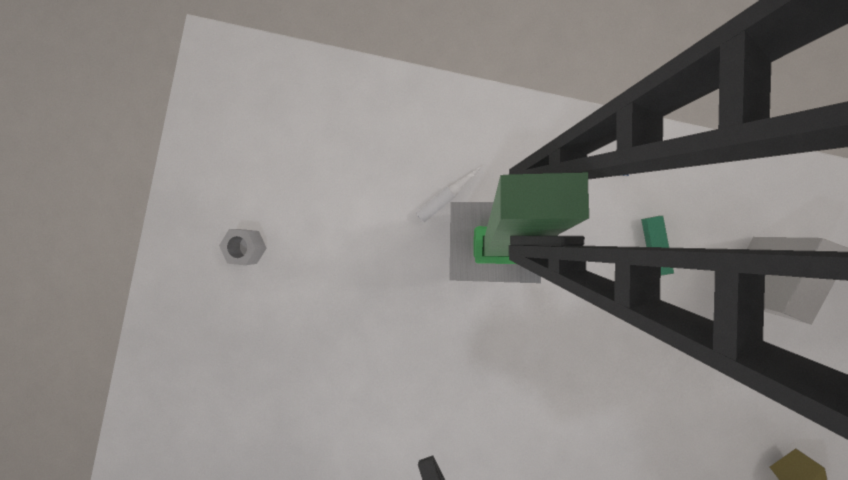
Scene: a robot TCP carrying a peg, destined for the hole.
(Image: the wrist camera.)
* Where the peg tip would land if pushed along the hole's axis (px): (500, 246)
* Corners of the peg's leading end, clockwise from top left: (484, 238), (518, 237), (518, 256), (484, 256)
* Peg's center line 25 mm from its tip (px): (506, 241)
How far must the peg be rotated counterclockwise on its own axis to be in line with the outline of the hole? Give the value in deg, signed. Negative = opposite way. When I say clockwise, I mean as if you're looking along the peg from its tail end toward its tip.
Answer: -1.2
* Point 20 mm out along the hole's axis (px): (502, 248)
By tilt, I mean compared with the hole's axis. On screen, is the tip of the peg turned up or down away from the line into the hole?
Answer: down
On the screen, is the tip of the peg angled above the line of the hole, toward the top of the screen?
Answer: No
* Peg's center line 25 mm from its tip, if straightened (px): (504, 249)
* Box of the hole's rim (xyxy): [482, 235, 519, 257]
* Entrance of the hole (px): (500, 246)
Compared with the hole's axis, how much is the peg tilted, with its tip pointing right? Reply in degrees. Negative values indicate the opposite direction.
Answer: -1.4
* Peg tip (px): (501, 247)
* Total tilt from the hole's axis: 7.9°
